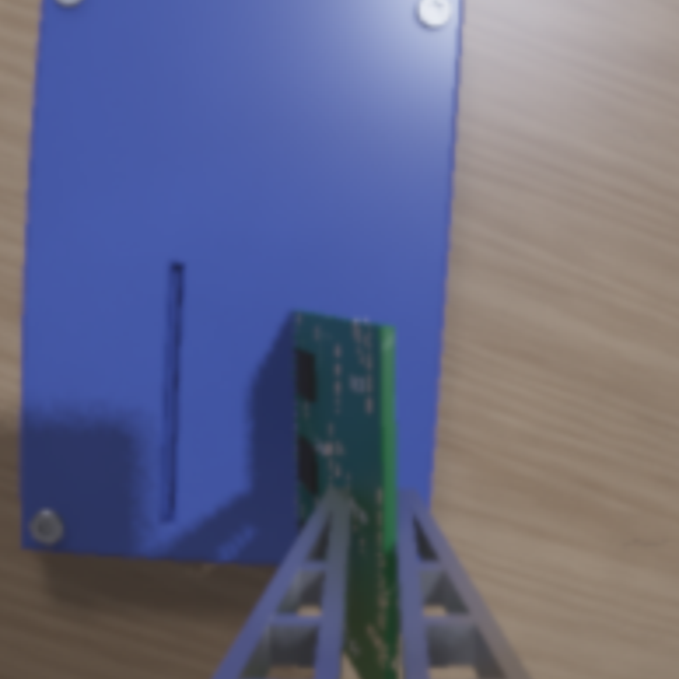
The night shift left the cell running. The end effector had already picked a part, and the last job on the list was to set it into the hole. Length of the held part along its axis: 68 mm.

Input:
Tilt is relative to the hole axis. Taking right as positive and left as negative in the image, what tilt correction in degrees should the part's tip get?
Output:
6.9°
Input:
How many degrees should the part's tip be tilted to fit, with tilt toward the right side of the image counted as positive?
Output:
6.9°
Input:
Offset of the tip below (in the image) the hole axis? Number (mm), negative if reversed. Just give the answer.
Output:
7.4
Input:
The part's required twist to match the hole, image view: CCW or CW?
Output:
CW
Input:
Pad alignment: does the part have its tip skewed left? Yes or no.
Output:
yes
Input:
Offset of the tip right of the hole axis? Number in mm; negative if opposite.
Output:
22.1
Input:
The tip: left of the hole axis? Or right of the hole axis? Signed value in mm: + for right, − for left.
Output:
22.1
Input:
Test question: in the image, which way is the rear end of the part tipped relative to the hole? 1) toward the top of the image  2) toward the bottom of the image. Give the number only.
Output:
1
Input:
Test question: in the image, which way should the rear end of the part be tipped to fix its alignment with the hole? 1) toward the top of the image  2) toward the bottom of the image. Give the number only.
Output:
2
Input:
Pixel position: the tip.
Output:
(298, 442)
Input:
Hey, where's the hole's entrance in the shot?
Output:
(170, 397)
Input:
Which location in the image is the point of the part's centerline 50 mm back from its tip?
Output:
(357, 501)
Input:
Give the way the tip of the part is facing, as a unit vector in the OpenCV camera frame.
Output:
[-0.21, 0.00, 0.98]
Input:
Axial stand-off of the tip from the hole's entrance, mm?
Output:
Hard to tell from nearly end-on: roughly 0 to 17 mm. A look from the side would help.
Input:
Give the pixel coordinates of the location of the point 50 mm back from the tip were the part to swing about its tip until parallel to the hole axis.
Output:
(309, 533)
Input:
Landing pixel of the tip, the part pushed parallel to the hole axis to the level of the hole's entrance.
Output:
(298, 438)
